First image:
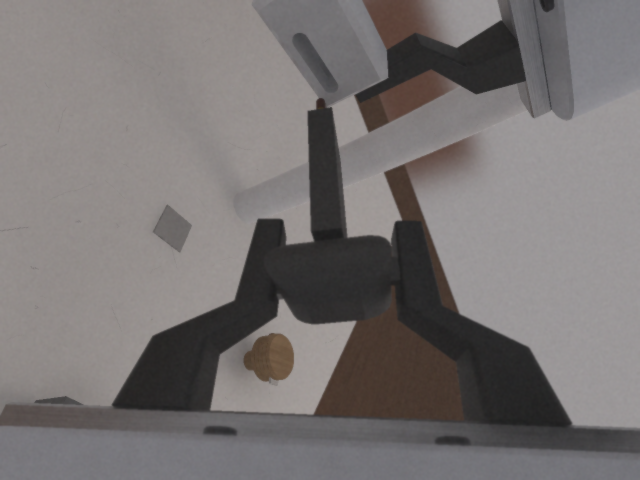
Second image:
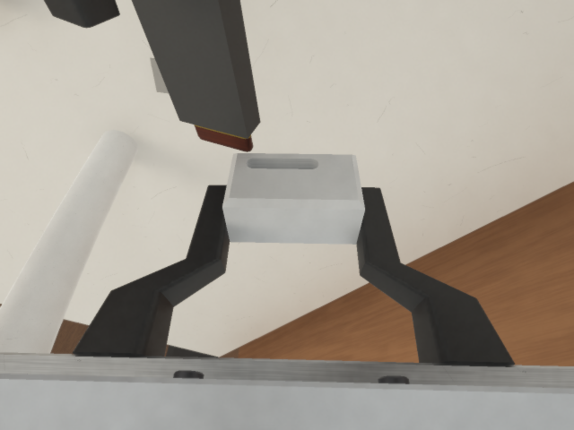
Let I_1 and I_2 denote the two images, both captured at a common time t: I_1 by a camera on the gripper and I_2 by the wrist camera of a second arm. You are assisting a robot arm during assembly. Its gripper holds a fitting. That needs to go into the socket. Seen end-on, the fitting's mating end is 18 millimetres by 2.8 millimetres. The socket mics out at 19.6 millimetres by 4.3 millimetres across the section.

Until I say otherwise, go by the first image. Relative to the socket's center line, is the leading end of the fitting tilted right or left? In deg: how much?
left, 6°
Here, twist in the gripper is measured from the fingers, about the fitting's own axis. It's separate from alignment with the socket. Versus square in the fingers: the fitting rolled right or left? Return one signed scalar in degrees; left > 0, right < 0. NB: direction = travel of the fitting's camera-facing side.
7
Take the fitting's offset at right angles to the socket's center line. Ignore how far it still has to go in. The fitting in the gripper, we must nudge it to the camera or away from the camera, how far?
To the camera, 17.8 mm.
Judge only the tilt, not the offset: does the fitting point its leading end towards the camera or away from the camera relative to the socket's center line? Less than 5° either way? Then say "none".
none
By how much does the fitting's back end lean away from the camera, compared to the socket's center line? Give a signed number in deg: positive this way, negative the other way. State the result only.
0
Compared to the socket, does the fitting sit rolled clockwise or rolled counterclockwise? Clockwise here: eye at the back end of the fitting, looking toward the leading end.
clockwise
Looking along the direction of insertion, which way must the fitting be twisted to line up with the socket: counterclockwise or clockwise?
counterclockwise
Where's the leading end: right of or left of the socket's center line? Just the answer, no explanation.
right
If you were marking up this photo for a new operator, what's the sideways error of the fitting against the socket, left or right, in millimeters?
Right, 3.9 mm
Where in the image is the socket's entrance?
(316, 65)
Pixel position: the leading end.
(324, 121)
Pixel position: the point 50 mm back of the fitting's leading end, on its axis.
(333, 261)
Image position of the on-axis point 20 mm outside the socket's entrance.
(310, 112)
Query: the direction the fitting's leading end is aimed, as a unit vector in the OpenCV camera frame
[-0.04, -0.84, 0.54]
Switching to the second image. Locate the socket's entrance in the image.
(282, 163)
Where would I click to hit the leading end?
(225, 142)
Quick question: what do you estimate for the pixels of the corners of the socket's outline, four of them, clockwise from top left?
(247, 157), (318, 158), (318, 169), (246, 168)
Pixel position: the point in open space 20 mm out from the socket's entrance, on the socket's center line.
(281, 95)
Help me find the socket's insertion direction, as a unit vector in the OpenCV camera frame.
[0.00, 0.66, 0.75]
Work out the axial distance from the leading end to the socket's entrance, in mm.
0.7 mm
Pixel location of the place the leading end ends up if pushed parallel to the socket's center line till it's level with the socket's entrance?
(225, 144)
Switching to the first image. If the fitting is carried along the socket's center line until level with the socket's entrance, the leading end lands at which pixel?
(324, 119)
